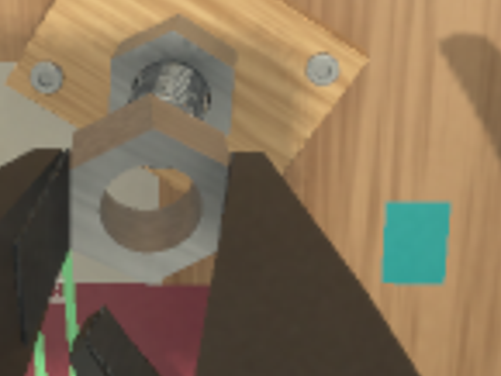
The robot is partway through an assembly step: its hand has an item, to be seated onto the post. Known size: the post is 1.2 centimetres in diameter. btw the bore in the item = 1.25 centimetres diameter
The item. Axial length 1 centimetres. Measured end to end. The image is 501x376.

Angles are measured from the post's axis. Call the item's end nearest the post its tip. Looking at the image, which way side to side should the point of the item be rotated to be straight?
Right
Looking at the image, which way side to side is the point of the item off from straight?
Left
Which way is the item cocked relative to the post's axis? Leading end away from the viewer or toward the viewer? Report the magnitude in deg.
1 degree toward
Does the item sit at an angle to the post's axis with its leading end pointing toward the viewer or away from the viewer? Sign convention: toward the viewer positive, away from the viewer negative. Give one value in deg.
1
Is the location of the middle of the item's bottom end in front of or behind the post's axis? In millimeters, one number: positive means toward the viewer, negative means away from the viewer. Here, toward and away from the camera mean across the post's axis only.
-0.1
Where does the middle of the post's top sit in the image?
[158, 134]
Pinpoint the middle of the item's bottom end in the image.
[148, 169]
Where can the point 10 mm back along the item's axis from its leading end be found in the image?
[151, 209]
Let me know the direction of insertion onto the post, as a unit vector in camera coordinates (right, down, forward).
[0.02, -0.36, 0.93]
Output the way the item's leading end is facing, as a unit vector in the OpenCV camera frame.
[-0.15, -0.43, 0.89]
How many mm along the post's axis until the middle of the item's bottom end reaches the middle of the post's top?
11.8 mm
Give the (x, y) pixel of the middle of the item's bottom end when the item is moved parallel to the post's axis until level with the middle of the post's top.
[159, 134]
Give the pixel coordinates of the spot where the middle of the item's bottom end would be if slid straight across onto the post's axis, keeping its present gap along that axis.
[147, 168]
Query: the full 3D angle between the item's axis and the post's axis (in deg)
11
